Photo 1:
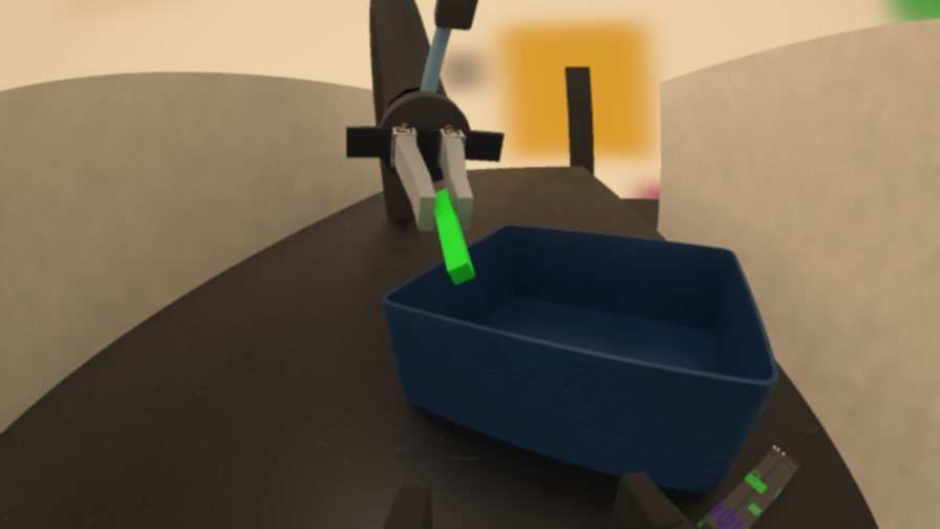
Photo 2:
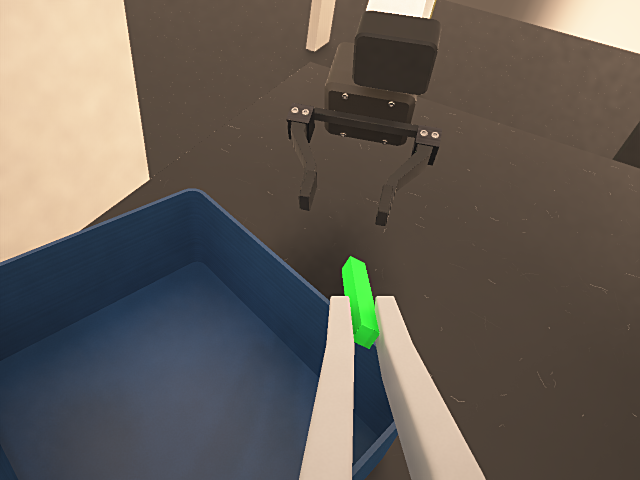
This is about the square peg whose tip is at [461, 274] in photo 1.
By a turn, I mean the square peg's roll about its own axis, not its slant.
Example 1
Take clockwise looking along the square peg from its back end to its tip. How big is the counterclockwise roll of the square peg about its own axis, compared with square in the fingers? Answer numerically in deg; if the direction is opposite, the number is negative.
-29
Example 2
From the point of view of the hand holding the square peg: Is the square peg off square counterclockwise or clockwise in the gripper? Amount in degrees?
clockwise, 29°
